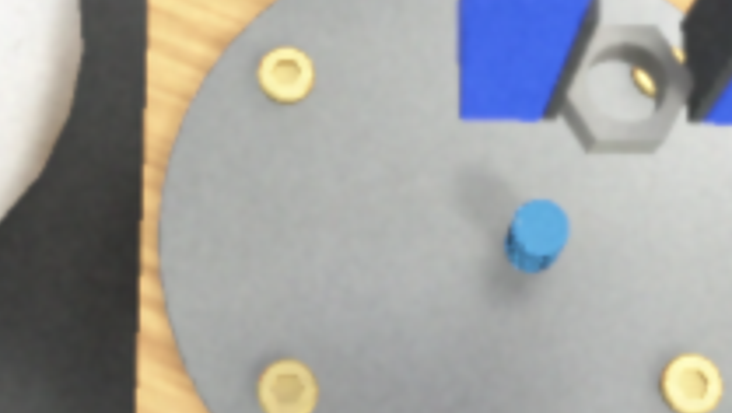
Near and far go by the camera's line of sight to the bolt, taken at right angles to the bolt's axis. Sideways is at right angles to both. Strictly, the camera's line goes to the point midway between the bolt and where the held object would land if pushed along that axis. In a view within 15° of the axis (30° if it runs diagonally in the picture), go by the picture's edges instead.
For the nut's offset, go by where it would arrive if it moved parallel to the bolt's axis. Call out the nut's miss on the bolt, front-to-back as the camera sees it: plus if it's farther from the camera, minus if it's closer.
+3.3 mm

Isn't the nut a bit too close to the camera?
No
